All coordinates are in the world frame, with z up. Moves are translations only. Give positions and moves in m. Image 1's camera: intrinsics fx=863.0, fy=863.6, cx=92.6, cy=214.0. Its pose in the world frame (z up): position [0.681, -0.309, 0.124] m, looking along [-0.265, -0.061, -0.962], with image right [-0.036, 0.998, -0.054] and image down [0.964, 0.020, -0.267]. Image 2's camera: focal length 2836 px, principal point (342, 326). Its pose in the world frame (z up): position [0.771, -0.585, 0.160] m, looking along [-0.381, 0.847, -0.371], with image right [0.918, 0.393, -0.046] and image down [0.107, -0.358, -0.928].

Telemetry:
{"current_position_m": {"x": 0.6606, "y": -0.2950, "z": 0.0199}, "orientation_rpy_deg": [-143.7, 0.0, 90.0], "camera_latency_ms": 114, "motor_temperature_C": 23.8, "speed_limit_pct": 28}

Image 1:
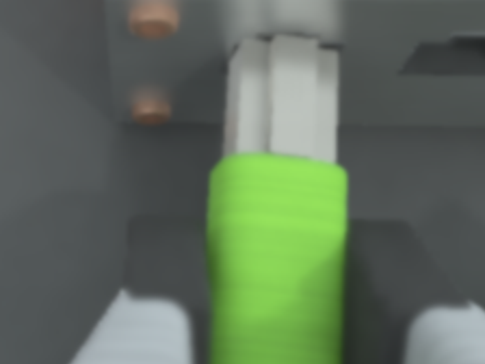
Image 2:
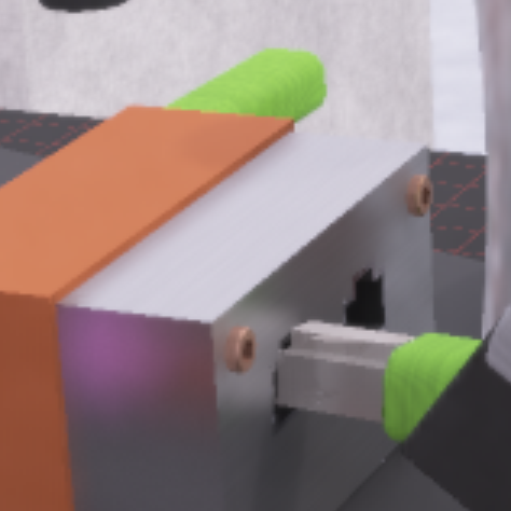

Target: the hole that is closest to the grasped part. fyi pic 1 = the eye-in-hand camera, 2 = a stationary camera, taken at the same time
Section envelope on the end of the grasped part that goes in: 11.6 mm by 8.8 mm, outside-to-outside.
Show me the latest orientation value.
[-143.7, 0.0, 90.0]
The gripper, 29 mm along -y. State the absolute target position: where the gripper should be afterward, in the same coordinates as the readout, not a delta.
{"x": 0.6606, "y": -0.3240, "z": 0.0199}
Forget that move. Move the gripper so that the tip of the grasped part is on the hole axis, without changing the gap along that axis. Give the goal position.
{"x": 0.6606, "y": -0.2950, "z": 0.0181}
